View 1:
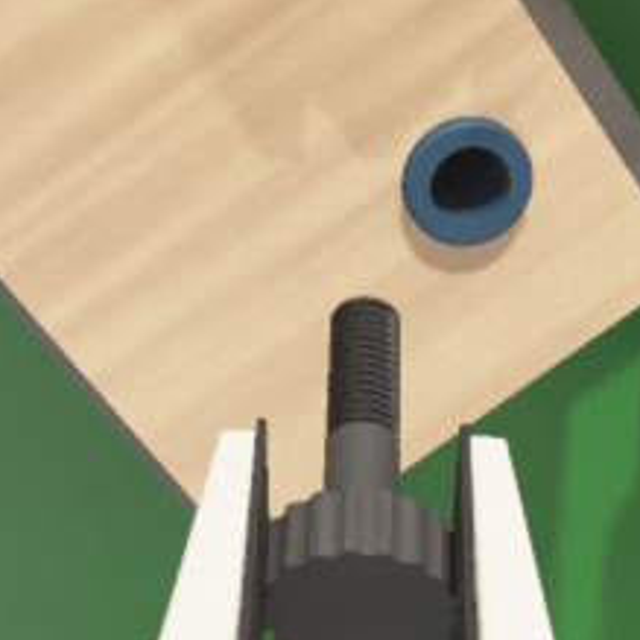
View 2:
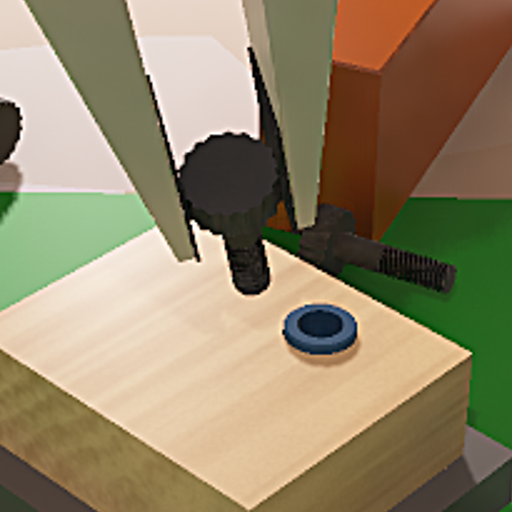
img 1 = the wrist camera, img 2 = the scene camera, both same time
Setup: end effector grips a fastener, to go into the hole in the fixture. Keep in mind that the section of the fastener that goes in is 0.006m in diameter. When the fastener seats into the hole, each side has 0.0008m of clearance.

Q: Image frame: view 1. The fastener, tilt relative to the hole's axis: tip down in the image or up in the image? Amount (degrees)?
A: up, 21°

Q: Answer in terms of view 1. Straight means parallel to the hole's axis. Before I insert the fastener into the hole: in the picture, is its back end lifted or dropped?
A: Dropped
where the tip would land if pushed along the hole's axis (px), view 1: (333, 256)
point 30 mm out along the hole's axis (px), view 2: (325, 166)
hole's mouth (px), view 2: (320, 323)
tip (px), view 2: (252, 280)
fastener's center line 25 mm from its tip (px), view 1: (359, 562)
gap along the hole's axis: 14.5 mm
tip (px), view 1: (365, 319)

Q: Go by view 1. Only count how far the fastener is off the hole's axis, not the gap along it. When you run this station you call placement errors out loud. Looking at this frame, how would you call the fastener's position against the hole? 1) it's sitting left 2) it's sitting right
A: 1

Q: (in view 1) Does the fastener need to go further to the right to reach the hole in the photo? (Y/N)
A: Y

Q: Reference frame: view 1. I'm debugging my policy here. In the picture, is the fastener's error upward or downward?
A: Downward

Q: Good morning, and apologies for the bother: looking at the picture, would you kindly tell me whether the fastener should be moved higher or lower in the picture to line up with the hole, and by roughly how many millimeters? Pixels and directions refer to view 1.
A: Higher, by 5.9 mm

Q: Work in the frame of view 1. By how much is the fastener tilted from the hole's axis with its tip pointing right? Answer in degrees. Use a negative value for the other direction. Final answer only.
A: 12

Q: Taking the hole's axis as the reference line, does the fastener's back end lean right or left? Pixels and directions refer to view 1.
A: left
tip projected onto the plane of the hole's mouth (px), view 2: (251, 355)
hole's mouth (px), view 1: (470, 186)

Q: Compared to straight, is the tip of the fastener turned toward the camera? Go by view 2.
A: No

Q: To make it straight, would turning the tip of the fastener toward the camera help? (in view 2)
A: Yes
